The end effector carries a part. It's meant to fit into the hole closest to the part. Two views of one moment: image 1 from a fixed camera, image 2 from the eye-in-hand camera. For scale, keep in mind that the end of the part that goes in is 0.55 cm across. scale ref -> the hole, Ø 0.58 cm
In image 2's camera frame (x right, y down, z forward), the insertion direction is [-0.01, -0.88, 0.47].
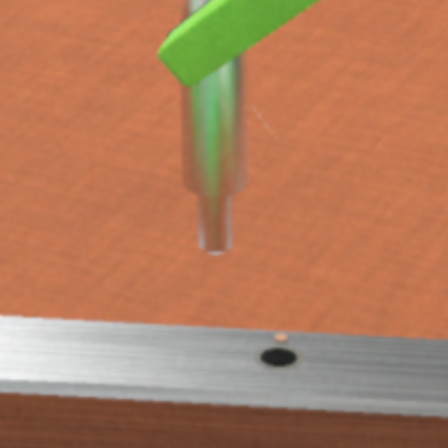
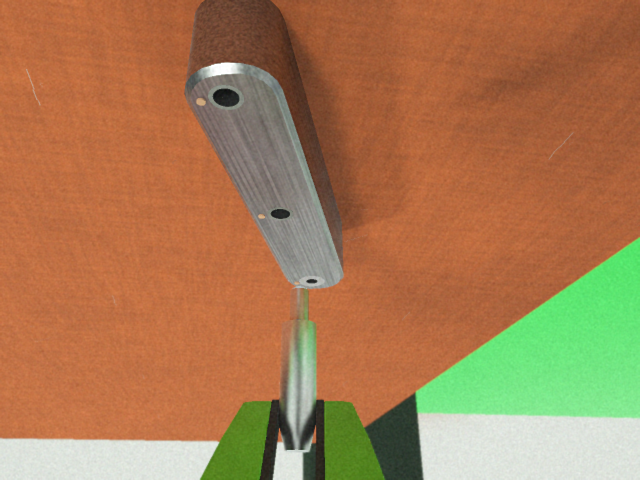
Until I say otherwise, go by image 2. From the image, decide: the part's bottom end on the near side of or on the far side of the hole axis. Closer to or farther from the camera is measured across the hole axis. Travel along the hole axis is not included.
Far side

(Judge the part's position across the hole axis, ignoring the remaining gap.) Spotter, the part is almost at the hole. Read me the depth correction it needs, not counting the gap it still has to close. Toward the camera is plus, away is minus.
+8.3 mm

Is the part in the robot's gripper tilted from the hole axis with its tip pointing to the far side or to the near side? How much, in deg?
1° to the near side

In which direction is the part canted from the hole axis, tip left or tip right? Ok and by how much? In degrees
1° right

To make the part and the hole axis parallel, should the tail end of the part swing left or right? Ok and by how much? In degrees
1° right
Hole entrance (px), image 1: [278, 357]
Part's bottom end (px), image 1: [215, 248]
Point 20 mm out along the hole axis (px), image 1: [280, 240]
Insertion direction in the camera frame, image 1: [0.01, 0.94, 0.33]
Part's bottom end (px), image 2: [299, 288]
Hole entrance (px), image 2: [280, 213]
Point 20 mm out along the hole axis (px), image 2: [278, 276]
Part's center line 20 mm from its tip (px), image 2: [298, 356]
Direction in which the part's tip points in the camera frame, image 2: [0.00, -0.89, 0.45]
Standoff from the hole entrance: 20.2 mm
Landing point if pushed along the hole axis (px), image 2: [300, 227]
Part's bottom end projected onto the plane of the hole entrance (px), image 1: [215, 367]

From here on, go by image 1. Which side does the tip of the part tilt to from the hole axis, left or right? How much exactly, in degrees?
1° right
